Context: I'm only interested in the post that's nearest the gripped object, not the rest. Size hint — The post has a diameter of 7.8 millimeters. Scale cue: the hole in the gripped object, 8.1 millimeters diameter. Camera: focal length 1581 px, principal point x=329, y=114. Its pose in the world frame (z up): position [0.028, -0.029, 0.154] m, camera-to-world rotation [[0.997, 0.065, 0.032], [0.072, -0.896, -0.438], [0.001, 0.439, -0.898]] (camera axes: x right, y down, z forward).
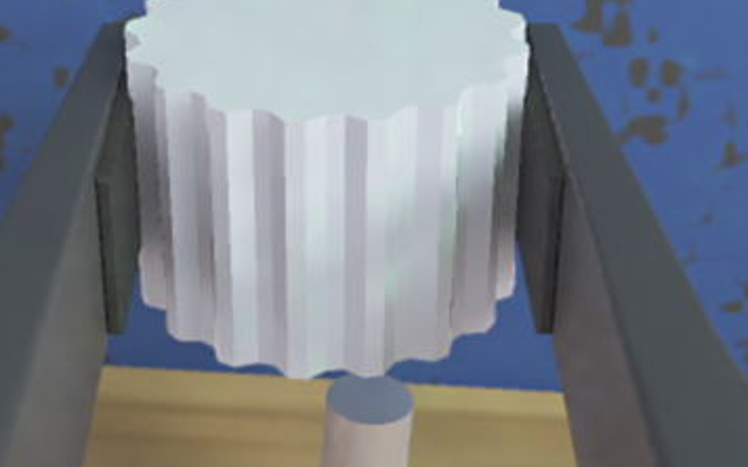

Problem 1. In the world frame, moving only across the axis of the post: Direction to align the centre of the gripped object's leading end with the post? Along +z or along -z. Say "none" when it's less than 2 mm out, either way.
none

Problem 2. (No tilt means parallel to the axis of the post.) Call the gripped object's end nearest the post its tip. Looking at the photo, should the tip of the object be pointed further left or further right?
It should be pointed further left.

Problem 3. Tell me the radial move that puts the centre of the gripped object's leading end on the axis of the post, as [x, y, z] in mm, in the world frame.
[4.9, 0.0, -1.2]

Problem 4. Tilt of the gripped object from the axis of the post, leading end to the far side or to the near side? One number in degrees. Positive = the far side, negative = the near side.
2

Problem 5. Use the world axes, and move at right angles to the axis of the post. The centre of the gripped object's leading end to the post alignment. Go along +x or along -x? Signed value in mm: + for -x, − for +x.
-4.9

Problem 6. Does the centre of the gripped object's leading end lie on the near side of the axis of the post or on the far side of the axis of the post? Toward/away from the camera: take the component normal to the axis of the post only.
Near side

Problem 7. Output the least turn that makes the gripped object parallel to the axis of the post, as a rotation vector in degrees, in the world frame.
[-1, 0, -4]

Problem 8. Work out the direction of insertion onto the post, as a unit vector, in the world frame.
[0.00, -1.00, 0.00]
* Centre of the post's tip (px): x=370, y=397
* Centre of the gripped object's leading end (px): x=326, y=266
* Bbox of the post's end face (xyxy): [326, 372, 413, 425]
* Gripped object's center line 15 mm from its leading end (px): x=326, y=108
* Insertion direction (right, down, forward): [-0.07, 0.90, 0.44]
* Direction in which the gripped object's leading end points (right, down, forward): [0.00, 0.89, 0.46]
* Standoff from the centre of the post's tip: 14.1 mm
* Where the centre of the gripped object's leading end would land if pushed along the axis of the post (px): x=315, y=402
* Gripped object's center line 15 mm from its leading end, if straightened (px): x=340, y=107
